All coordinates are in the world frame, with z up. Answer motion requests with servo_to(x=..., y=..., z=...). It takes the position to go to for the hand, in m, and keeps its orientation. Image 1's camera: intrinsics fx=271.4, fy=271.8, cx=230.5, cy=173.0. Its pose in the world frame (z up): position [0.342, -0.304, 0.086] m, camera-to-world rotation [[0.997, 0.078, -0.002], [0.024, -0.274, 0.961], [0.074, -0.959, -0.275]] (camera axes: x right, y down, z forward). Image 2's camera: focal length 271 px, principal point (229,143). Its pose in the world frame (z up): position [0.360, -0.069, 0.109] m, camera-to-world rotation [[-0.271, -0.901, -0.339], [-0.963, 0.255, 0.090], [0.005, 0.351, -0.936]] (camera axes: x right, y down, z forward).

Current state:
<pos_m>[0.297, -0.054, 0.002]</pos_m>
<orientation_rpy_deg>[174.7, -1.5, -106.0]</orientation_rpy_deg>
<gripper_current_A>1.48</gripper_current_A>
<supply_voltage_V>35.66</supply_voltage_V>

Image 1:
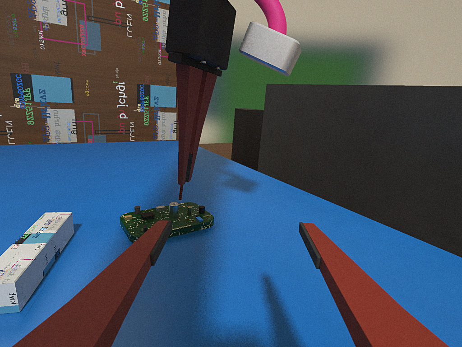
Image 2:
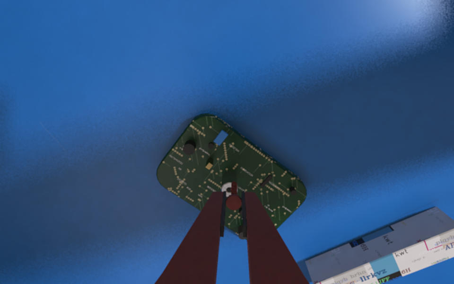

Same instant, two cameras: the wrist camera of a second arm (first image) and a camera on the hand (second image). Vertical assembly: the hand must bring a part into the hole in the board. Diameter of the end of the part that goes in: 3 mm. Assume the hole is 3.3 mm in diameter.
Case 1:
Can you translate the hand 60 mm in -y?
servo_to(x=0.297, y=-0.114, z=0.002)
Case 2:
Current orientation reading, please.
[174.7, -1.5, -106.0]
